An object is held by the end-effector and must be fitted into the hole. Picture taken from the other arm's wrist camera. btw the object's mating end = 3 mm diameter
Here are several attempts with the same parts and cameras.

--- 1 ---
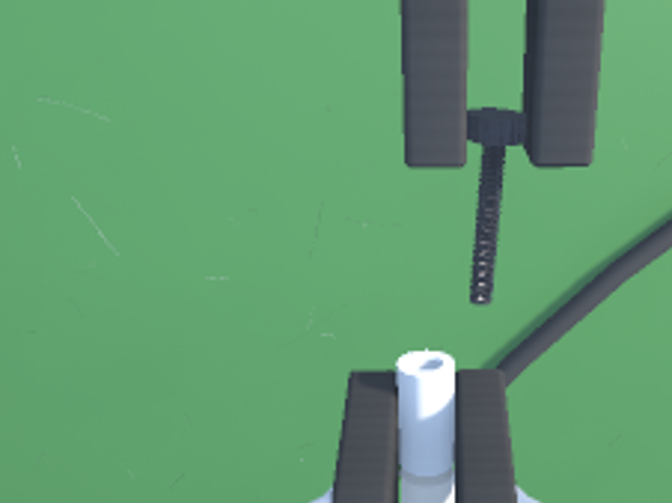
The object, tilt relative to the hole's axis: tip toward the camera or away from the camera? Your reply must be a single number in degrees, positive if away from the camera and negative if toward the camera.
2

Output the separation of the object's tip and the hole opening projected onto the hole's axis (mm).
8.7 mm

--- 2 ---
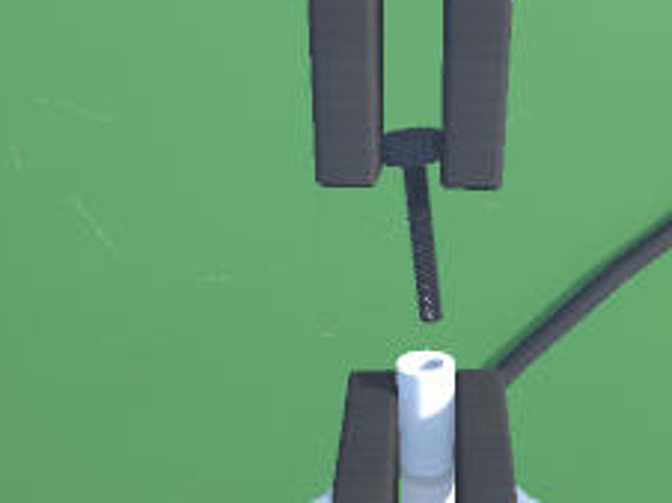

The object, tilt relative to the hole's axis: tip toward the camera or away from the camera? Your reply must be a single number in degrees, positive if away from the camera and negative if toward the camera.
1

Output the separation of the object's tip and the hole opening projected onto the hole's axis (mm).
6.7 mm

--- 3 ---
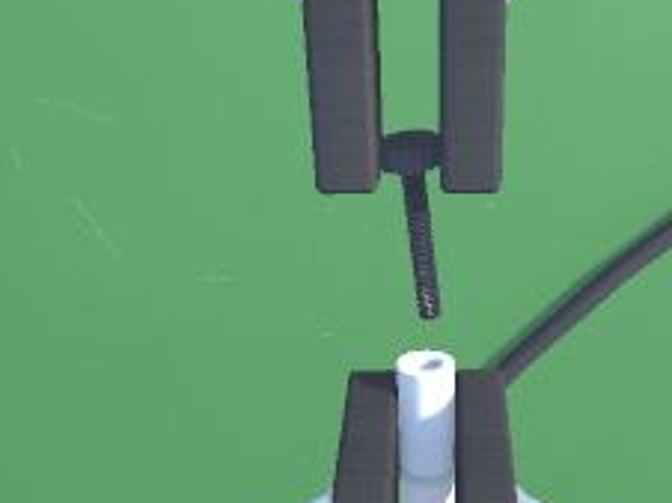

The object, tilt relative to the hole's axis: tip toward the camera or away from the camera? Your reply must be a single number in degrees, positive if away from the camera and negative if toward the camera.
7

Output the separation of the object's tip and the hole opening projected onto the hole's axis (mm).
6.3 mm
